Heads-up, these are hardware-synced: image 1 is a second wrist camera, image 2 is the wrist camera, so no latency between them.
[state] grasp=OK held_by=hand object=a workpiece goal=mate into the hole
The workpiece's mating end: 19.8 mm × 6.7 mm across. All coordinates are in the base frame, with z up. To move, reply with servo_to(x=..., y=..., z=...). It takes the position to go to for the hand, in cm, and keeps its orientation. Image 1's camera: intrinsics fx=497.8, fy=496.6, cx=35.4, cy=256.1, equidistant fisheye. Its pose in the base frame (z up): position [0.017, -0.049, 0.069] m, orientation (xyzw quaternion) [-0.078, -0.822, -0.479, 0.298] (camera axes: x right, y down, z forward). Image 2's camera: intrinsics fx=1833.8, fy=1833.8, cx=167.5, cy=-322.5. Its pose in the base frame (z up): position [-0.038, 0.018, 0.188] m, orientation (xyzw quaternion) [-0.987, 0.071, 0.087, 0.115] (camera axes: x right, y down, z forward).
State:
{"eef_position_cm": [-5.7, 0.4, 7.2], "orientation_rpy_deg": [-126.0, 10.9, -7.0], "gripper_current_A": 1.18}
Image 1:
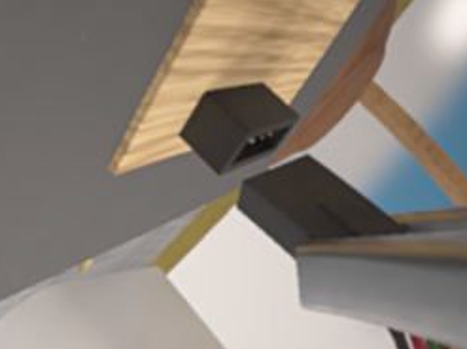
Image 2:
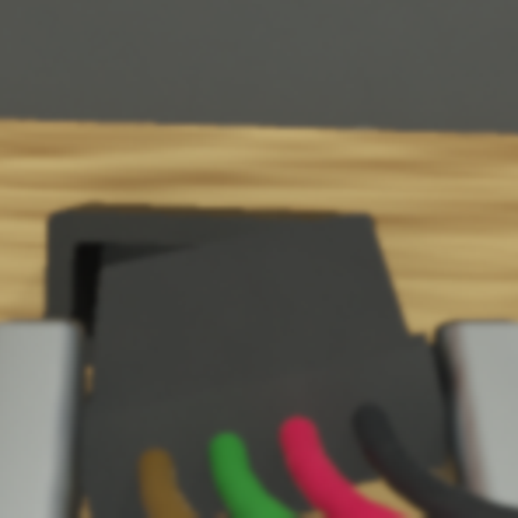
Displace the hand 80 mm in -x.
servo_to(x=-13.7, y=0.4, z=7.2)
